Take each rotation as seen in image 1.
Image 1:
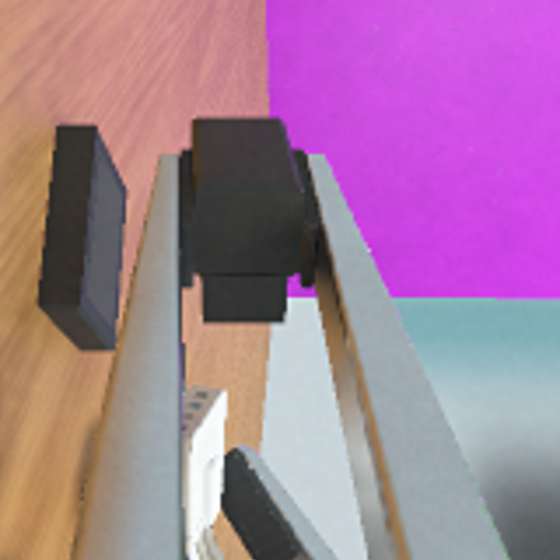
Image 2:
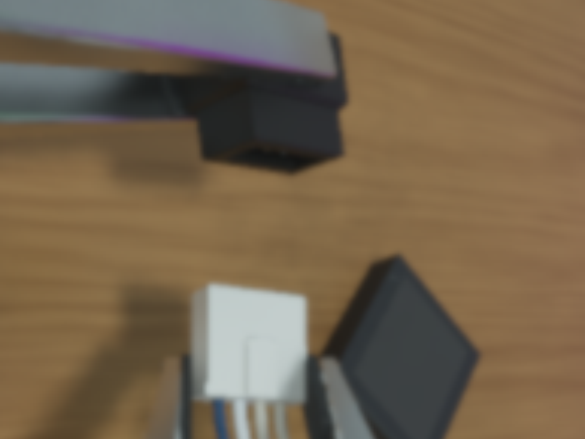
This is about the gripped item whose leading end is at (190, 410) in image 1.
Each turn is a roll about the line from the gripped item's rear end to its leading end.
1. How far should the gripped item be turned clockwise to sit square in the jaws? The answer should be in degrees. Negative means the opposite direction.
25
